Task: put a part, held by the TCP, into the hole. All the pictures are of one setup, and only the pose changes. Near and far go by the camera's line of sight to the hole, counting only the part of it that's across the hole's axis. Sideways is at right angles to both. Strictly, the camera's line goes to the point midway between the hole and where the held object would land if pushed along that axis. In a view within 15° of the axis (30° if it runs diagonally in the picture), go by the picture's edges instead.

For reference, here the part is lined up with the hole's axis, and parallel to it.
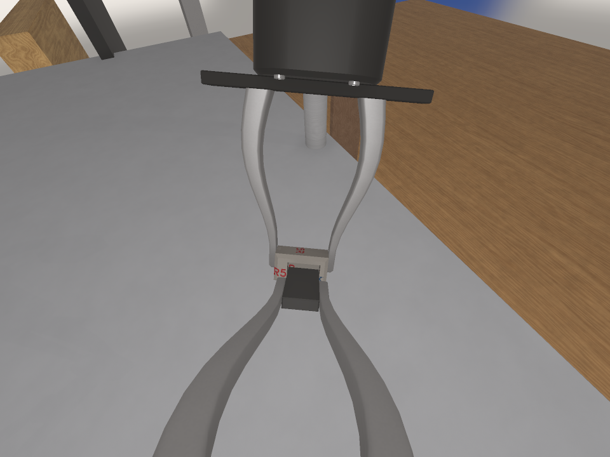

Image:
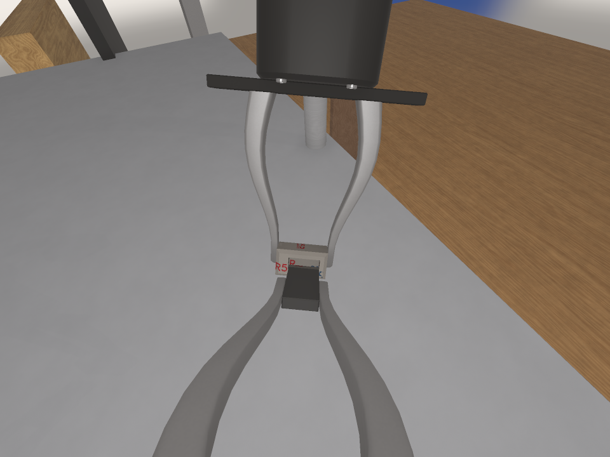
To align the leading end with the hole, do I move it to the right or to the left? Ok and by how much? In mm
Left, 0.2 mm
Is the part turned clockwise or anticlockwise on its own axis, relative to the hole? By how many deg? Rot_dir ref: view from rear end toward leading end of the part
0°
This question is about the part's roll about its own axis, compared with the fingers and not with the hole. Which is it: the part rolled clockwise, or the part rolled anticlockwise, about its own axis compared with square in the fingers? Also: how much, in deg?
0°
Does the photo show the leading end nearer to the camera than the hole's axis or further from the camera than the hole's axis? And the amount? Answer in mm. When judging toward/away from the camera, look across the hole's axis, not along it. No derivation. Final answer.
Further, 0.1 mm
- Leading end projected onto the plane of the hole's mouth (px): (304, 265)
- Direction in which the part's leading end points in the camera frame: [0.04, -0.29, 0.96]

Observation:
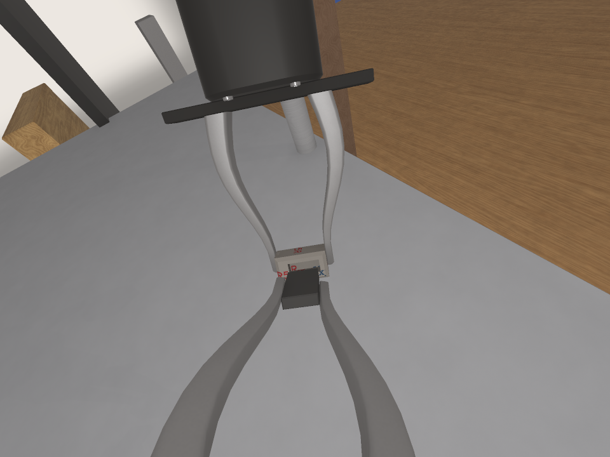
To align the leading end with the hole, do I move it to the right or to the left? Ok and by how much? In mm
Left, 0.1 mm
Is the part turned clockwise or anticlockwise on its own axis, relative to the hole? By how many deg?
Clockwise, 1°
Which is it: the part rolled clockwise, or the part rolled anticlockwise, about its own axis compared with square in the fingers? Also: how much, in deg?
Anticlockwise, 14°
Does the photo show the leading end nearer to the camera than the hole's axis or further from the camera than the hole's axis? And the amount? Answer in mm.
Further, 0.1 mm
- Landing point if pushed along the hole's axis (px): (304, 267)
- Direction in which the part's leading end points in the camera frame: [0.04, -0.20, 0.98]

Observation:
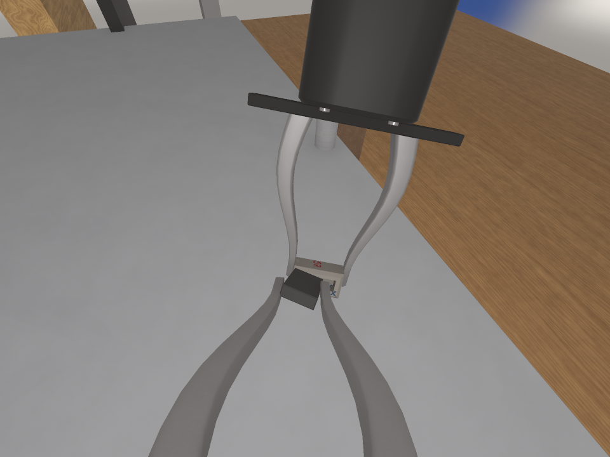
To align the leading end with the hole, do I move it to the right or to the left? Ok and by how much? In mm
Right, 7.8 mm
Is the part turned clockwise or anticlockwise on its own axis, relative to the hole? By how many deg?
Clockwise, 9°
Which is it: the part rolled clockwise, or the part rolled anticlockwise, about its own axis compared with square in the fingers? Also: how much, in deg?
Clockwise, 16°
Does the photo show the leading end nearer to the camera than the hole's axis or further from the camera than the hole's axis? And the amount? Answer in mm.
Nearer, 10.2 mm
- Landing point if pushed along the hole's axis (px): (308, 269)
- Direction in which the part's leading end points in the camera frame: [0.14, -0.08, 0.99]

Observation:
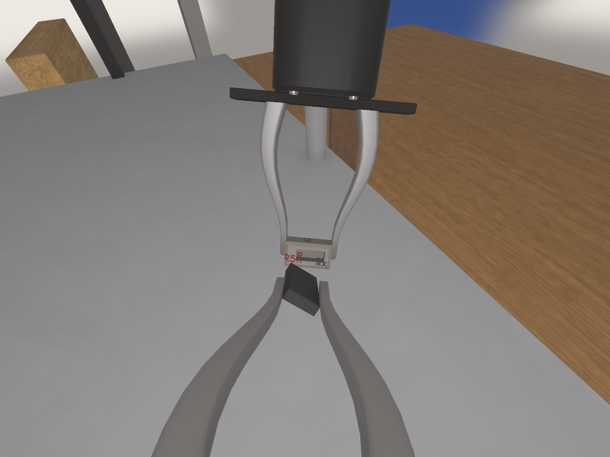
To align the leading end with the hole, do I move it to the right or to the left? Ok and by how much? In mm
Right, 5.5 mm
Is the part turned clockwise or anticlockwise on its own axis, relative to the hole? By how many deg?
Clockwise, 28°
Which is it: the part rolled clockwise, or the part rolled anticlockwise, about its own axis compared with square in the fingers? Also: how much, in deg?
Clockwise, 28°
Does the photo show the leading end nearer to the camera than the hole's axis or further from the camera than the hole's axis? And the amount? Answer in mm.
Further, 1.3 mm
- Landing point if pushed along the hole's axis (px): (302, 257)
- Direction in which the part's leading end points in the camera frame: [-0.02, -0.24, 0.97]

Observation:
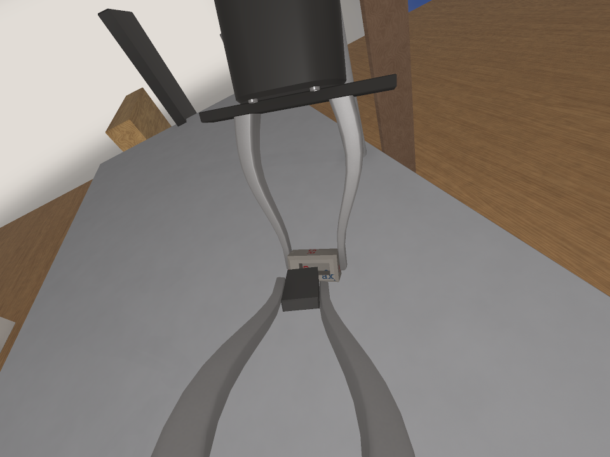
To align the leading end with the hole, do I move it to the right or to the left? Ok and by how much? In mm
Right, 5.1 mm
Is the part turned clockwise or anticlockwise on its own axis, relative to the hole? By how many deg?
0°
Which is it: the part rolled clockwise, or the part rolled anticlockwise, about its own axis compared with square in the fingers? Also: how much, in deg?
Anticlockwise, 12°
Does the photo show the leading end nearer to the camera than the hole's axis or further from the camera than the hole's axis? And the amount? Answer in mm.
Nearer, 0.2 mm
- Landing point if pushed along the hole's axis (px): (308, 265)
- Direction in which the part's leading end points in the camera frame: [0.03, -0.29, 0.96]

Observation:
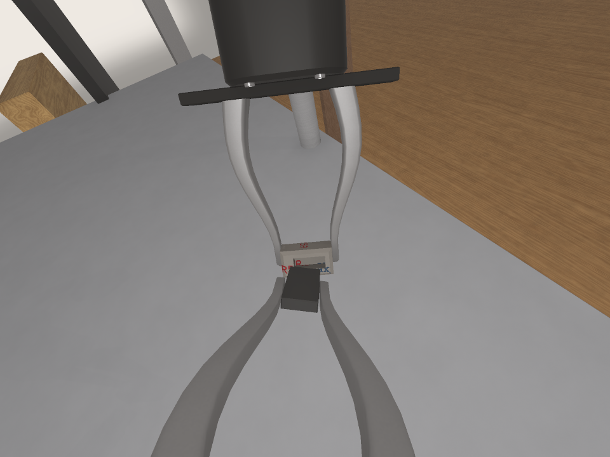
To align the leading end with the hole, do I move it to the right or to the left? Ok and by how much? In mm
Right, 2.6 mm
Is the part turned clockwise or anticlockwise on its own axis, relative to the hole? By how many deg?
Clockwise, 10°
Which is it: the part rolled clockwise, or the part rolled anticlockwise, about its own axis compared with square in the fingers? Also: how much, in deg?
0°
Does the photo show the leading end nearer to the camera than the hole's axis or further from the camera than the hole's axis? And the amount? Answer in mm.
Further, 1.6 mm
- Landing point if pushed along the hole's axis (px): (305, 265)
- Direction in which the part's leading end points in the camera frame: [0.08, -0.32, 0.95]

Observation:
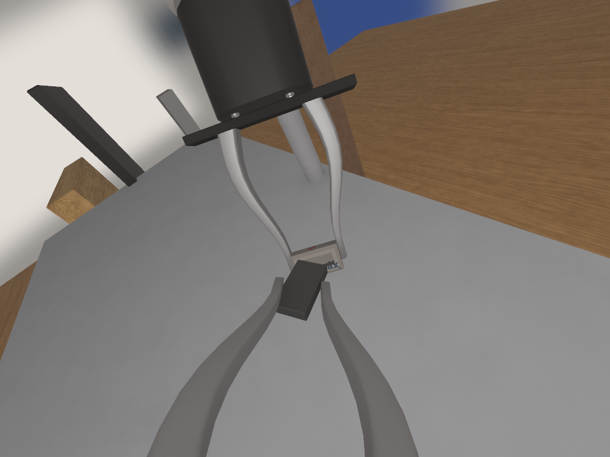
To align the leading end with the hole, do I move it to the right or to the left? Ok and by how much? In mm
Right, 3.4 mm
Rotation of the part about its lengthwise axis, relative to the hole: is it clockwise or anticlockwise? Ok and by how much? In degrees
Clockwise, 18°
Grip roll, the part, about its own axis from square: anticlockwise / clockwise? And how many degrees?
Anticlockwise, 11°
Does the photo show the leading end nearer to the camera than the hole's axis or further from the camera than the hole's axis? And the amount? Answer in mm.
Nearer, 3.7 mm
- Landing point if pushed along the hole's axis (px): (314, 256)
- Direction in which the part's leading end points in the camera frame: [0.37, -0.59, 0.72]
